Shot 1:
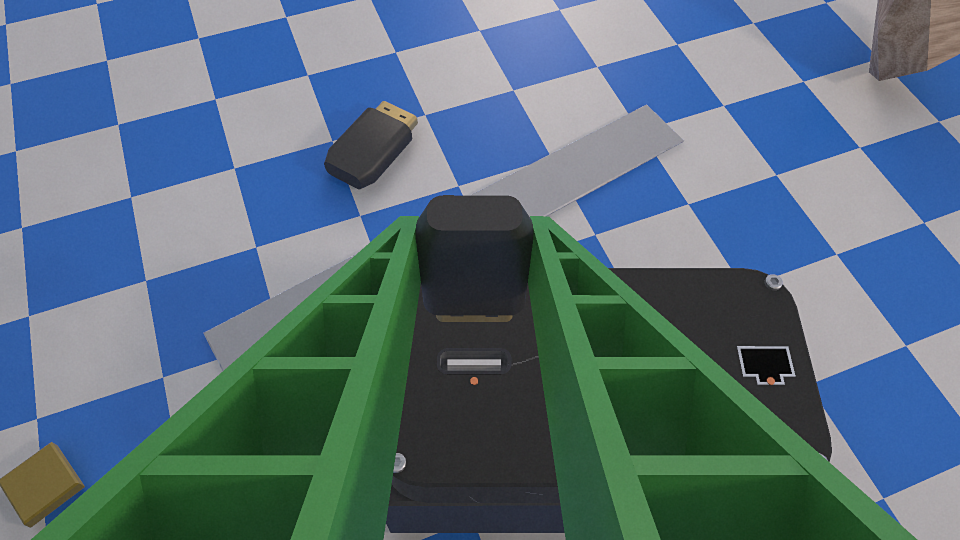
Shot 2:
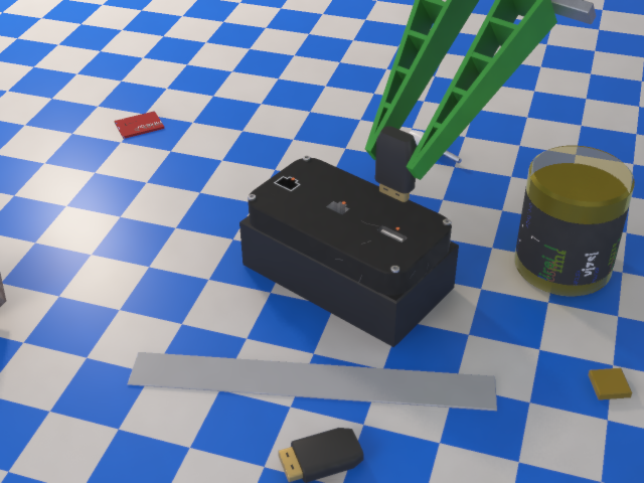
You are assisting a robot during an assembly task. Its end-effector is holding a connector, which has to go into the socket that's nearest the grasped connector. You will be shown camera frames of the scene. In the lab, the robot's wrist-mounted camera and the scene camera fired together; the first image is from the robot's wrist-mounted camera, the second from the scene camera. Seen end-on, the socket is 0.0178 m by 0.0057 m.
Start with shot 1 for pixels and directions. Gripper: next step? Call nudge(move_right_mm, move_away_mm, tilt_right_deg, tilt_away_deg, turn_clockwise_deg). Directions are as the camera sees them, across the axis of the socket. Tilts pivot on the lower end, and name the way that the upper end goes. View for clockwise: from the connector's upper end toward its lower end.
nudge(0.0, 0.0, 0, 0, 0)

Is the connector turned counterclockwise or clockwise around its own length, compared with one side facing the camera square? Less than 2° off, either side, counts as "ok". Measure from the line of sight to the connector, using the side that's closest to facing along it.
ok
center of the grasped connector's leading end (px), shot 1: (474, 311)
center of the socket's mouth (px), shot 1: (474, 361)
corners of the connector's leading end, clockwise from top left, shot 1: (436, 301), (512, 301), (512, 322), (435, 322)
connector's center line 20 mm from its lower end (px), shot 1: (474, 266)
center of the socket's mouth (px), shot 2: (392, 233)
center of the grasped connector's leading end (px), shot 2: (394, 194)
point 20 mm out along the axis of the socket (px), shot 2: (393, 205)
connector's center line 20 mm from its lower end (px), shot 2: (395, 164)
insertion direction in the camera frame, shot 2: [0.01, 0.77, 0.64]
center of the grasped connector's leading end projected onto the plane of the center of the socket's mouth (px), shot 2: (392, 233)
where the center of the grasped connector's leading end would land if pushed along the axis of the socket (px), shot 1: (474, 361)
